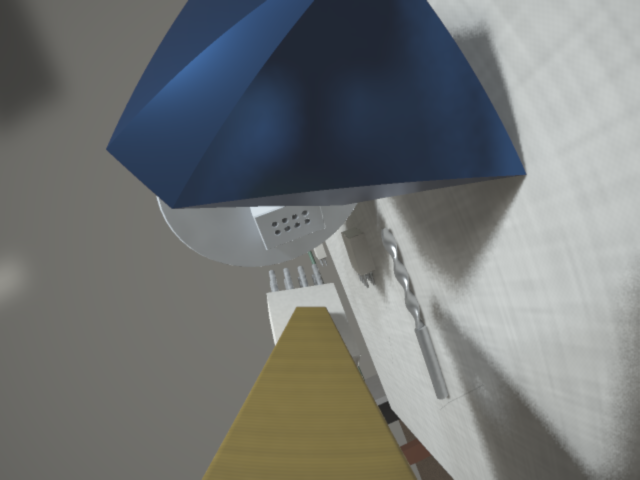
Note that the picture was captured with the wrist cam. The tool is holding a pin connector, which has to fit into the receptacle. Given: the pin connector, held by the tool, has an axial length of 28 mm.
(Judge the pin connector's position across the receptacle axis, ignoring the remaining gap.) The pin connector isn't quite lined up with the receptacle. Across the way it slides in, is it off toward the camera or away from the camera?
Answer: toward

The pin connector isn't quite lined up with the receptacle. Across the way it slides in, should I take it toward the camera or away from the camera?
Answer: away

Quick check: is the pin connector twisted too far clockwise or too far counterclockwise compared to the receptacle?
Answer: clockwise

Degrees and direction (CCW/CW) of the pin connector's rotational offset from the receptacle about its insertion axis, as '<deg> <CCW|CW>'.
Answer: 13 CW

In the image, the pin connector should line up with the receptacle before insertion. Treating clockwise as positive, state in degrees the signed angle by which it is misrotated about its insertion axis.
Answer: +13°

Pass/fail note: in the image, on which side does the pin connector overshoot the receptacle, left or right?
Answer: Left

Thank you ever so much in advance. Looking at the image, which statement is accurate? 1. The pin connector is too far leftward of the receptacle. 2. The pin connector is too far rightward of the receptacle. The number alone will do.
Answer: 1

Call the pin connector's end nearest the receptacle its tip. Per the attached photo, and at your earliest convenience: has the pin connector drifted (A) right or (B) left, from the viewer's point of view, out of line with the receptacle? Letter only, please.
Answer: B

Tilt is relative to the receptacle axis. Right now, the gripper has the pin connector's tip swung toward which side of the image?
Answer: Right

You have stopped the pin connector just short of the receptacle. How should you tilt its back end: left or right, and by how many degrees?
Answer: Right, 5°
